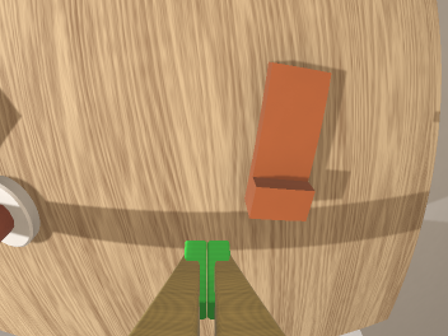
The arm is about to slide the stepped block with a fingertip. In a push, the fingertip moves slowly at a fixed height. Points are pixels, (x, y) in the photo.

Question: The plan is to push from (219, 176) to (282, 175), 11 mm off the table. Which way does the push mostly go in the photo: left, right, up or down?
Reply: right

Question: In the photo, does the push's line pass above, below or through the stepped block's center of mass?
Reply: Below it

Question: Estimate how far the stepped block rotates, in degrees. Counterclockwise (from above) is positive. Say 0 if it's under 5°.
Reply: 27
